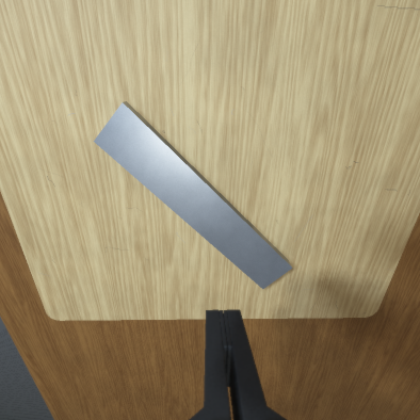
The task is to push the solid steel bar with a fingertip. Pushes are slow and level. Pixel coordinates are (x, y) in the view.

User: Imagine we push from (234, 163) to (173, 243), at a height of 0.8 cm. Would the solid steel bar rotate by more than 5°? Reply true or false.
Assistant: true
